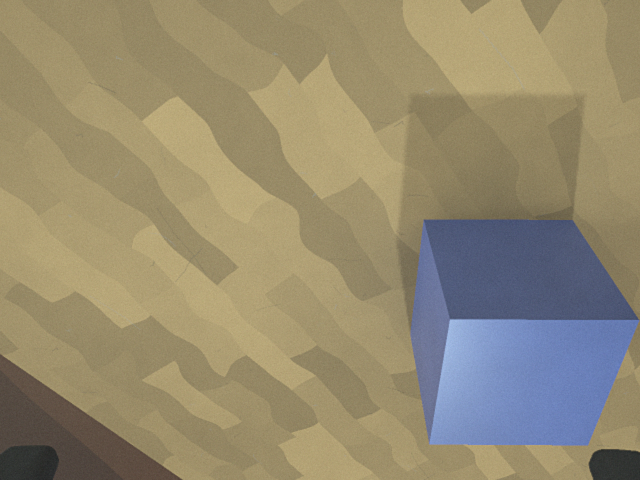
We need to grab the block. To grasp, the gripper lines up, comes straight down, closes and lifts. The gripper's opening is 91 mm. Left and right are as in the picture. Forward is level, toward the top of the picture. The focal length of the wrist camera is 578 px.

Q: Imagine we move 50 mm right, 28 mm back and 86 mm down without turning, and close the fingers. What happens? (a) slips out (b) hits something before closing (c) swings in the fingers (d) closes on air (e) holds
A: e

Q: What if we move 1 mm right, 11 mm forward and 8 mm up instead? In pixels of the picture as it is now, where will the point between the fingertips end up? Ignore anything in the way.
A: [327, 459]

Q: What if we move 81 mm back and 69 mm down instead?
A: [323, 427]

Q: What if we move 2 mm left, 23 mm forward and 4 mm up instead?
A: [308, 378]

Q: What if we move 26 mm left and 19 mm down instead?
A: [194, 371]

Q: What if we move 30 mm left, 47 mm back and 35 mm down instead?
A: [211, 450]

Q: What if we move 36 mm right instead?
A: [536, 458]
